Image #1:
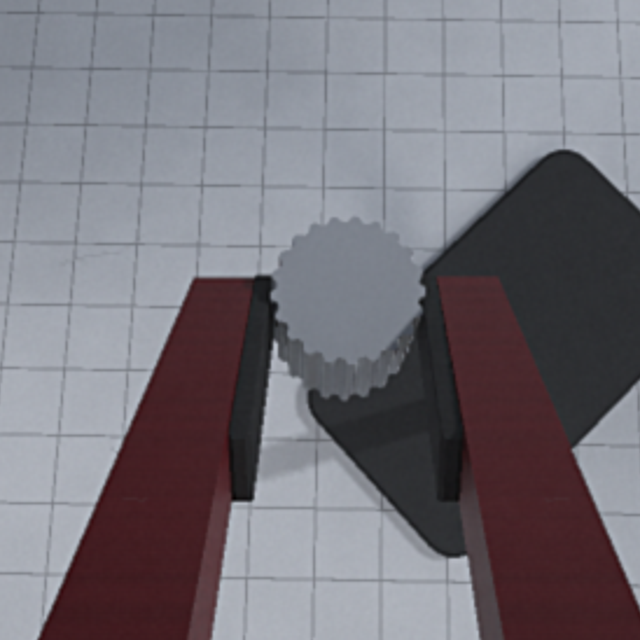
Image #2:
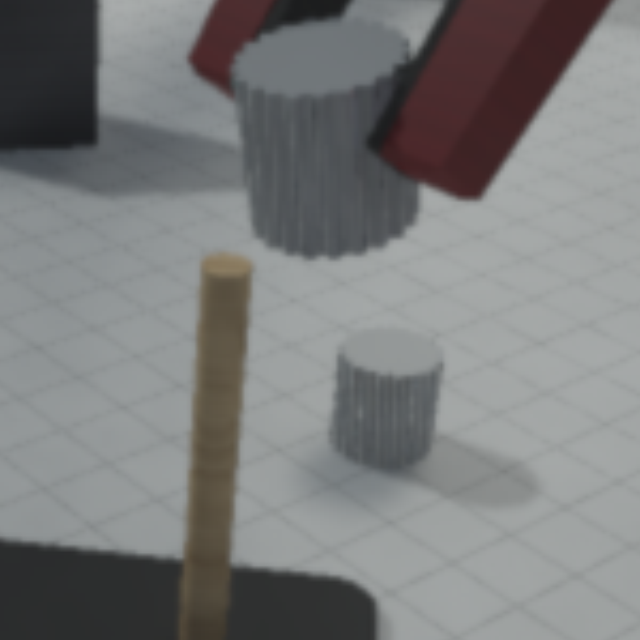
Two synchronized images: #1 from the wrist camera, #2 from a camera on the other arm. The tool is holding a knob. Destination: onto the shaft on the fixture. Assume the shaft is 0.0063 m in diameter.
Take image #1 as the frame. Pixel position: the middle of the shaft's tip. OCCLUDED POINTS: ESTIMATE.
[513, 399]

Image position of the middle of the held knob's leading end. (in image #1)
[341, 331]

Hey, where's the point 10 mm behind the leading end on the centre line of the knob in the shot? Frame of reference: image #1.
[345, 308]

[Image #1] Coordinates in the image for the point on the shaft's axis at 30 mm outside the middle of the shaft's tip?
[557, 396]

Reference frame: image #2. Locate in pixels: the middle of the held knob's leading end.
[335, 215]

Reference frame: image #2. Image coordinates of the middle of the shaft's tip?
[226, 264]

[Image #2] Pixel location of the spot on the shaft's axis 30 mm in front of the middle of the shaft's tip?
[243, 19]

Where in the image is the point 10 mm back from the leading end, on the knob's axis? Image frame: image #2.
[327, 128]

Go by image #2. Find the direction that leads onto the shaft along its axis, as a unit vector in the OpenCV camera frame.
[-0.01, 0.85, 0.53]

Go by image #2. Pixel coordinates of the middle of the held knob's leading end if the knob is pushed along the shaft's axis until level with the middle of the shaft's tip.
[319, 364]

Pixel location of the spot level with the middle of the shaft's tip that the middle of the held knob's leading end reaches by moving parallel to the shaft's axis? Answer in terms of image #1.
[342, 341]

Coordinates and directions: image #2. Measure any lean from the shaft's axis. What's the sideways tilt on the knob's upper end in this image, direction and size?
Left, 10°

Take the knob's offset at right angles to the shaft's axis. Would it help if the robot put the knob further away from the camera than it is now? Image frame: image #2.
Yes

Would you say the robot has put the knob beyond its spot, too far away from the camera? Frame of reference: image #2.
No

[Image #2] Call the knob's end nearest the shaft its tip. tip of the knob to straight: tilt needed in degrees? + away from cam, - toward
-6°

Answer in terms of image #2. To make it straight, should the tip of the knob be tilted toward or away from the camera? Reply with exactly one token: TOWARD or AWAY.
TOWARD

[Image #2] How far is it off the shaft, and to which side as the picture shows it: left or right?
11.4 mm to the right

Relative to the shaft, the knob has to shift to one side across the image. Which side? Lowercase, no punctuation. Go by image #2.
left

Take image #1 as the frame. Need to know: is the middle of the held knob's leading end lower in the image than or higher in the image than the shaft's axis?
higher

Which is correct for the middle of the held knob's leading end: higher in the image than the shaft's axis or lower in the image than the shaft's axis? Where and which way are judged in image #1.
higher
